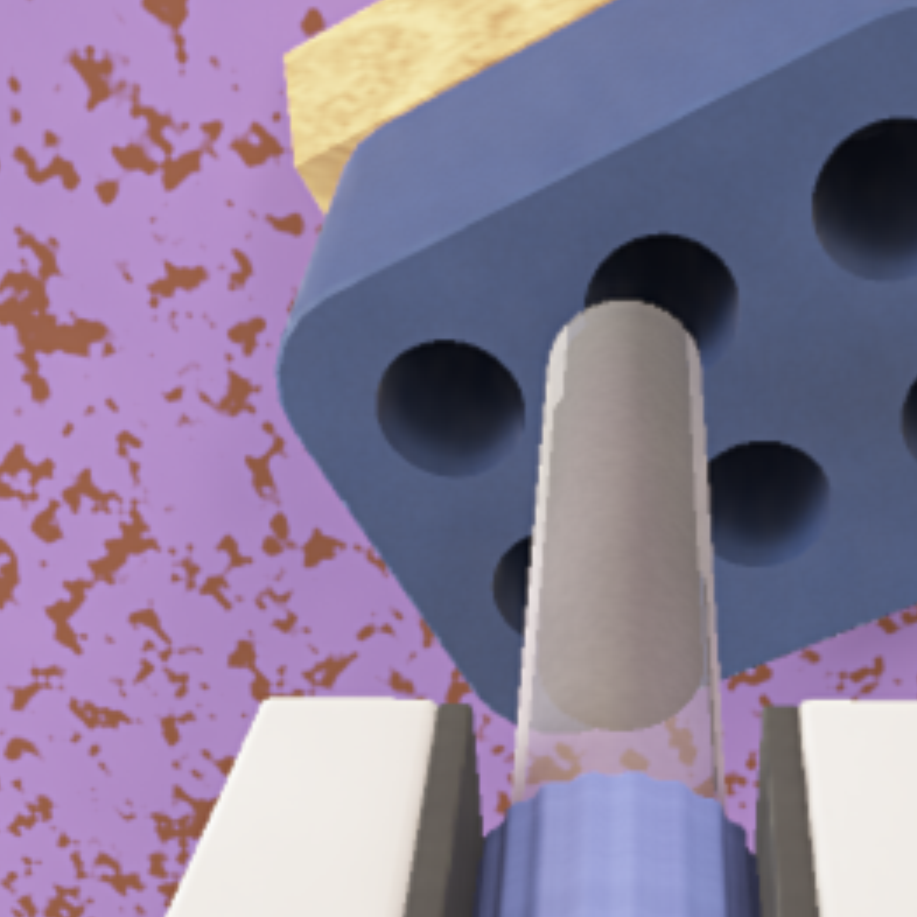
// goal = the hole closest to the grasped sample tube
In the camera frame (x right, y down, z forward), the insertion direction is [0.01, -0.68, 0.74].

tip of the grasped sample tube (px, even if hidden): (624, 368)
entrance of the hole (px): (662, 311)
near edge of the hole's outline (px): (663, 233)
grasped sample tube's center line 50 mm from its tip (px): (619, 732)
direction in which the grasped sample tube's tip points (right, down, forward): [0.00, -0.68, 0.73]
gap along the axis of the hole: 6.9 mm
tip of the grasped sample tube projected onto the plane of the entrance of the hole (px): (625, 333)
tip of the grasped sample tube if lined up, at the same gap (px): (662, 346)

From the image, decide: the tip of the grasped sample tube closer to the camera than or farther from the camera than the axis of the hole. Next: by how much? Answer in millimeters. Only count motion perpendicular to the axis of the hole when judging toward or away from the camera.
farther, 2.0 mm

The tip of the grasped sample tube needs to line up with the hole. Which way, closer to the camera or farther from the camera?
closer
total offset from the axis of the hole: 3.8 mm
